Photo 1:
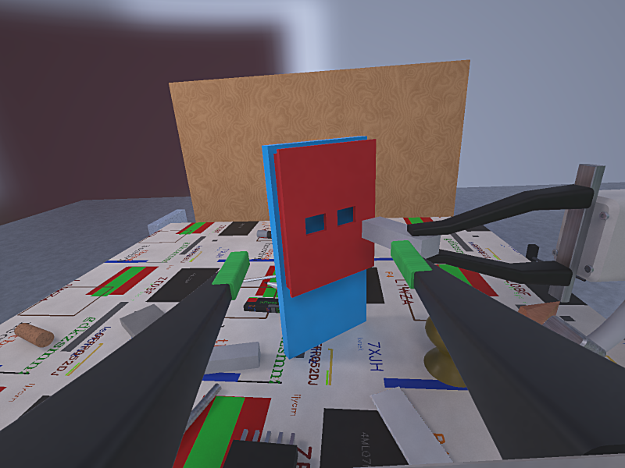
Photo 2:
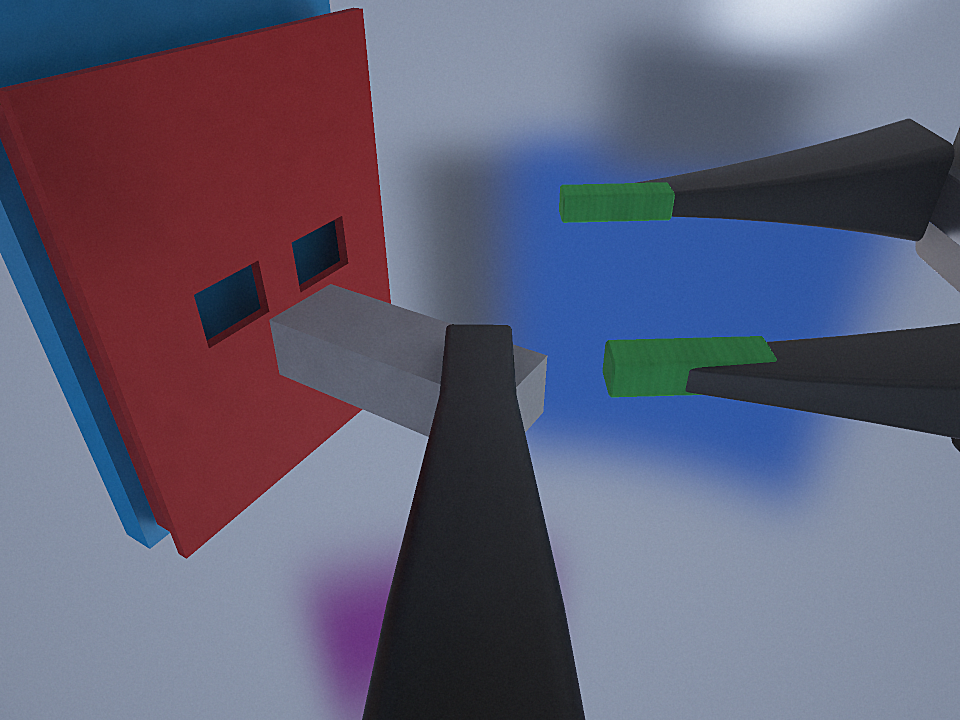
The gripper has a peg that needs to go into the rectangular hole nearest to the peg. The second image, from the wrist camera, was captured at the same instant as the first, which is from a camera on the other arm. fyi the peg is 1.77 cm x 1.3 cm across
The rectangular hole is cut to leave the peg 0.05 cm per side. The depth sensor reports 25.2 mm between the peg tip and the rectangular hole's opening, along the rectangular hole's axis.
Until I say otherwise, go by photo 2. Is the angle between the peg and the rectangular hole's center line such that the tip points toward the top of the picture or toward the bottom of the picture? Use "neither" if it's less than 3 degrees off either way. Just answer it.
neither
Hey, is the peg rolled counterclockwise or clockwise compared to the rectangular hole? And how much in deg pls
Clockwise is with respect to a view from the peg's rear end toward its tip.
2 degrees clockwise
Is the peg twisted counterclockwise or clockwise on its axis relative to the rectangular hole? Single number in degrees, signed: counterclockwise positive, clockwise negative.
-2
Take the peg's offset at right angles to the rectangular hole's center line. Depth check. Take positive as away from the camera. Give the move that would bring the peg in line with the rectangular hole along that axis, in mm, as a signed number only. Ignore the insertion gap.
+3.9
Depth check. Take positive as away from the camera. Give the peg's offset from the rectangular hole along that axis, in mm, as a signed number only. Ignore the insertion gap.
-3.9
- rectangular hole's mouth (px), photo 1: [346, 216]
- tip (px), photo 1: [370, 226]
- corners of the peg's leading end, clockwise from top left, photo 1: [362, 220], [380, 216], [379, 232], [361, 237]
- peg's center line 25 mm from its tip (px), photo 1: [396, 235]
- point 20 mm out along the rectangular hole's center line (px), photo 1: [363, 222]
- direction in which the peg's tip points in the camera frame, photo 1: [-0.55, -0.26, 0.80]
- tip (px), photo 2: [305, 328]
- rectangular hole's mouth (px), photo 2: [234, 303]
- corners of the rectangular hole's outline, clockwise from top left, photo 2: [193, 294], [258, 260], [269, 311], [208, 348]
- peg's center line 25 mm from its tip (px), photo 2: [401, 364]
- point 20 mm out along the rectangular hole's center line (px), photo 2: [298, 327]
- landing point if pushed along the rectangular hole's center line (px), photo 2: [222, 297]
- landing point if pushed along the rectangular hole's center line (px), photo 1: [349, 219]
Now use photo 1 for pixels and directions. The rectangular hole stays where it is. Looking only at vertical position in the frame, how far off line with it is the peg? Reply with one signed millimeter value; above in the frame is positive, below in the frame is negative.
-1.6 mm
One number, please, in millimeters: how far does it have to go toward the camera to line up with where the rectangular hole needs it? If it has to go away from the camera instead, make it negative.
+3.6 mm
